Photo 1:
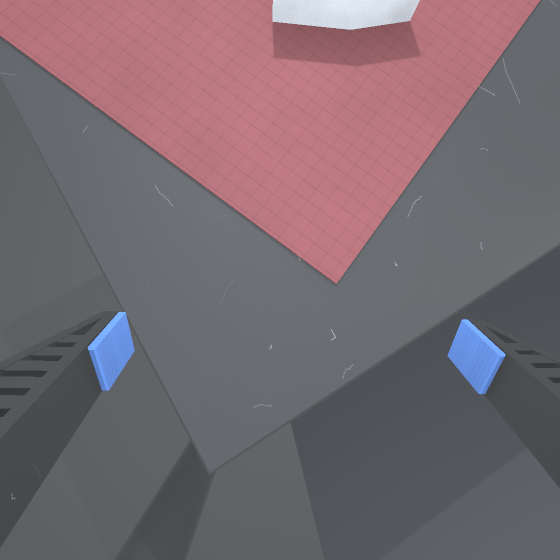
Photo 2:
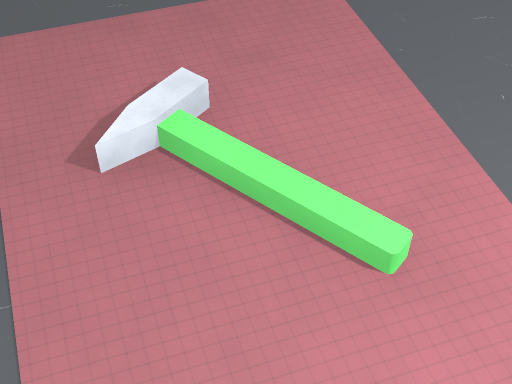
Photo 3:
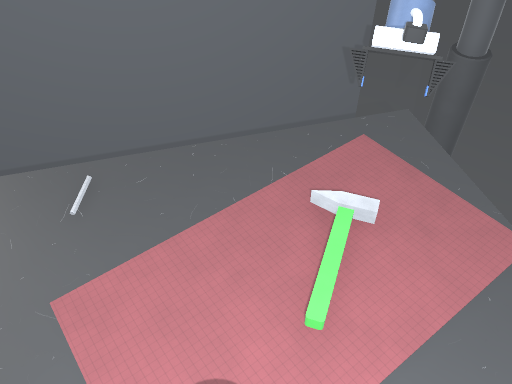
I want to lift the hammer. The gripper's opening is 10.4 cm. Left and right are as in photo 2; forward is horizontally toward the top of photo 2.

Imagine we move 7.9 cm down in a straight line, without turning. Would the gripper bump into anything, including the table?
Yes
